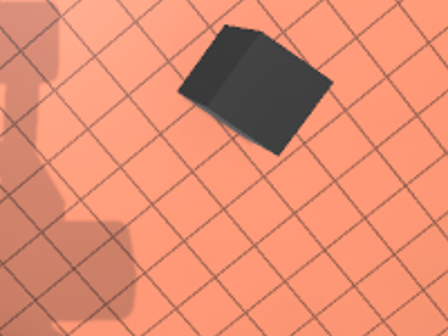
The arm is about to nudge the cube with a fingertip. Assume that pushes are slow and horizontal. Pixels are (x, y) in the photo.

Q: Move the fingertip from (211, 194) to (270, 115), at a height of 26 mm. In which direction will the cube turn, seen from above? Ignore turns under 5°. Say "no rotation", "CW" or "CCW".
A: CCW
